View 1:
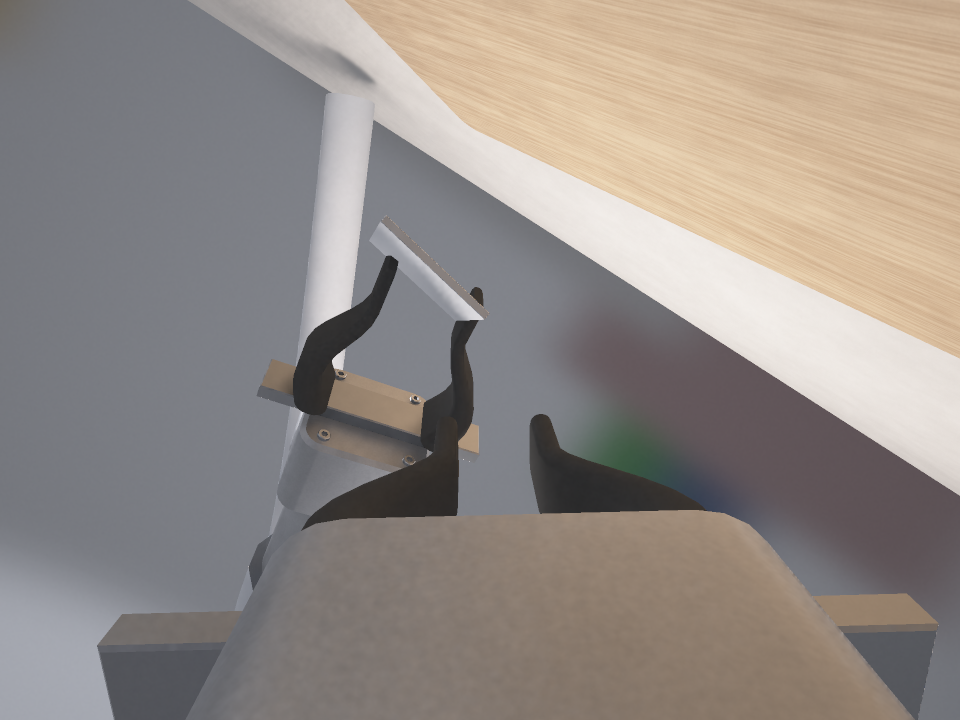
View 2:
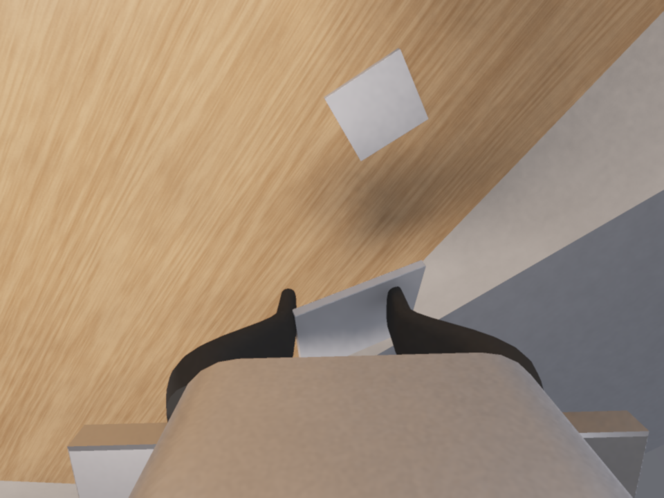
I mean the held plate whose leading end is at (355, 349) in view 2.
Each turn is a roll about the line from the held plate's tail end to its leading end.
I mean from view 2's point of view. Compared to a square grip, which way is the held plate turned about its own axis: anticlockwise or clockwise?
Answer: Anticlockwise
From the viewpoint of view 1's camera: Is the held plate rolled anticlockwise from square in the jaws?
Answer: No
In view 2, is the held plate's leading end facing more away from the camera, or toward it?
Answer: Away
